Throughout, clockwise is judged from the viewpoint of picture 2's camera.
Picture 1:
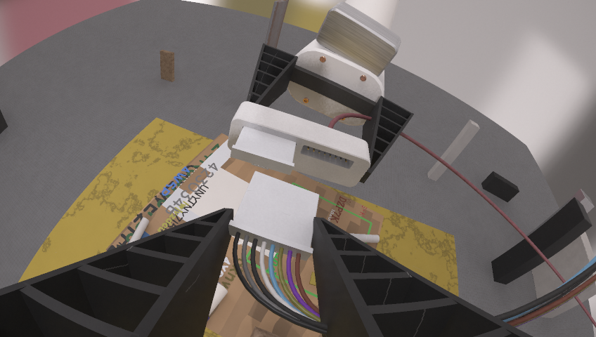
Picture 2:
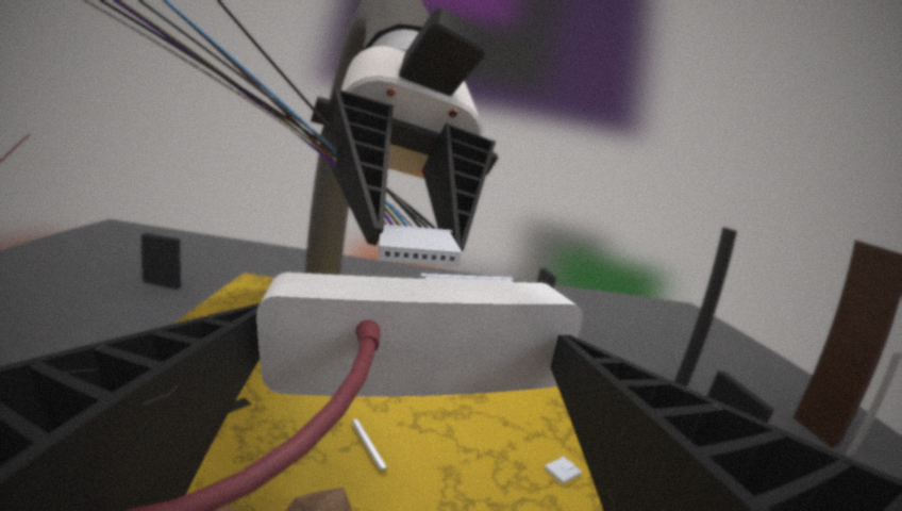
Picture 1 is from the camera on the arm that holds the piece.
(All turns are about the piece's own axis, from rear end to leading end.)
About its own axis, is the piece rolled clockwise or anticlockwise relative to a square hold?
Anticlockwise
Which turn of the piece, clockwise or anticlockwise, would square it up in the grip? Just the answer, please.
Clockwise
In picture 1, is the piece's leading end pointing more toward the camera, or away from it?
Away
